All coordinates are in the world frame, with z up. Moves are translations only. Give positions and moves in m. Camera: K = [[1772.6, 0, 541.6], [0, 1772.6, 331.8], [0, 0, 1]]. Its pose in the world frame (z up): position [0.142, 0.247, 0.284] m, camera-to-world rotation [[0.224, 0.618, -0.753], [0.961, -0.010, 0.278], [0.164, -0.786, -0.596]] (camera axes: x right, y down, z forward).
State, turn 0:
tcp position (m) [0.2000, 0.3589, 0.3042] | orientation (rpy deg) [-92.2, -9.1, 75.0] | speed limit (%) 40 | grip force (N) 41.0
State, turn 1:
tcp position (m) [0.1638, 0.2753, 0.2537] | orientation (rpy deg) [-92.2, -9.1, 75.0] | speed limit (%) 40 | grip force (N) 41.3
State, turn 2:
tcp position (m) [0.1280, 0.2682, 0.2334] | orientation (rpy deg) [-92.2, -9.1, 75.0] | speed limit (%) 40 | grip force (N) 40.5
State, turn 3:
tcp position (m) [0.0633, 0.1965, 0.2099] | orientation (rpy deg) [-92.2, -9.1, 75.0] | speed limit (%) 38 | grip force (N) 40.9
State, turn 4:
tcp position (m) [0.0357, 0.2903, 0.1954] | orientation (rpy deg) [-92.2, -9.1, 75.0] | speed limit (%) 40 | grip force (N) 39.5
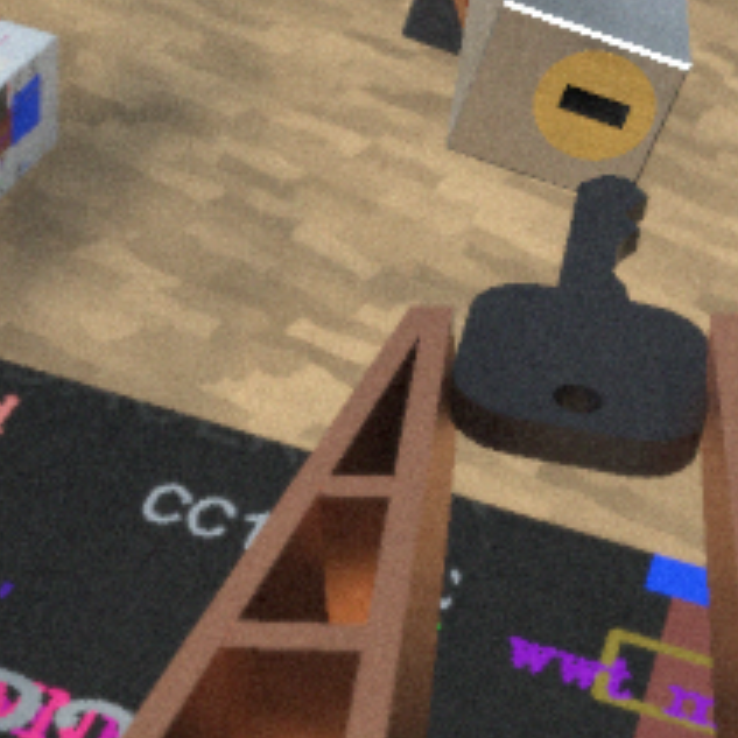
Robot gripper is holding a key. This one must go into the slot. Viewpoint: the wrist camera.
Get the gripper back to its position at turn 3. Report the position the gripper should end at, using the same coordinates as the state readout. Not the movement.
[0.0633, 0.1965, 0.2099]
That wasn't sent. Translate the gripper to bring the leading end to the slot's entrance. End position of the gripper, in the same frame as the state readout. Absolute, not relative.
[0.0190, 0.2927, 0.1945]
